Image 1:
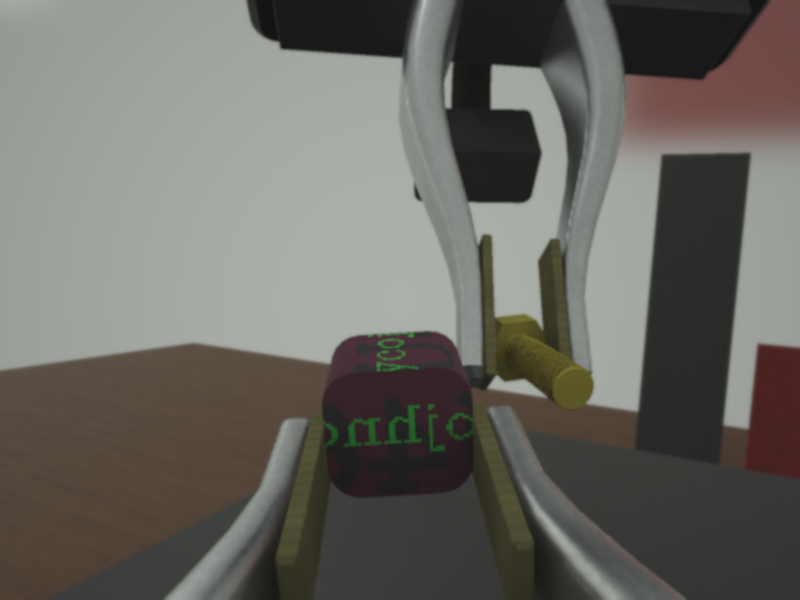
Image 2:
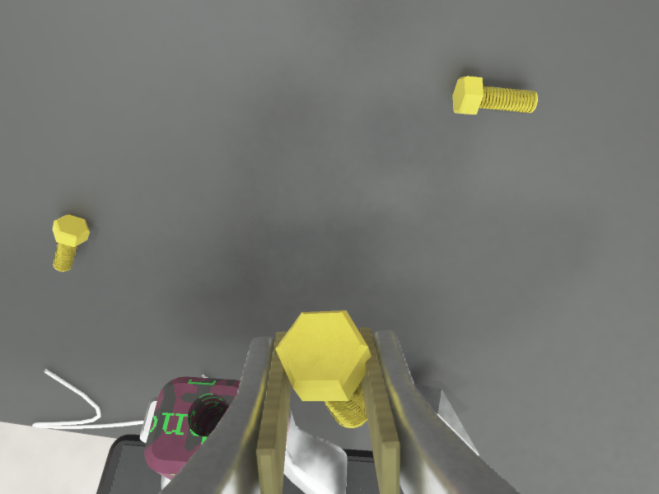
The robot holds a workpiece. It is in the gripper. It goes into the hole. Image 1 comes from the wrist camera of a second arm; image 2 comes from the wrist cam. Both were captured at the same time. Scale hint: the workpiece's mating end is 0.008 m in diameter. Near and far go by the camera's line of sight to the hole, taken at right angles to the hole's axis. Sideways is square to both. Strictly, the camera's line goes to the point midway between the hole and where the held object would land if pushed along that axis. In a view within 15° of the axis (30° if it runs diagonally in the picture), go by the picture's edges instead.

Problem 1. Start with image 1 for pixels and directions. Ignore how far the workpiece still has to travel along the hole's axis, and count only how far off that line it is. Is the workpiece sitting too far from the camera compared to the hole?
Yes

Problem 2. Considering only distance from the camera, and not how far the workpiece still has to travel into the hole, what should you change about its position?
Move it closer to the camera

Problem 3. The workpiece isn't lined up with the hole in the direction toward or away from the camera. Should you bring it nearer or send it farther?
Nearer

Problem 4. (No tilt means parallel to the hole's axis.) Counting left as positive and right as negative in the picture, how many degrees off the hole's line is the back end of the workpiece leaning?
12°

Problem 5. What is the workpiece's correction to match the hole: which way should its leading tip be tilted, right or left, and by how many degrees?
Left, 12 degrees

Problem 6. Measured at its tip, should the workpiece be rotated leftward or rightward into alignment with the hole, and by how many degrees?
Leftward, 12°

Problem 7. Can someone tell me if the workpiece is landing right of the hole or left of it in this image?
It's landing right of it.
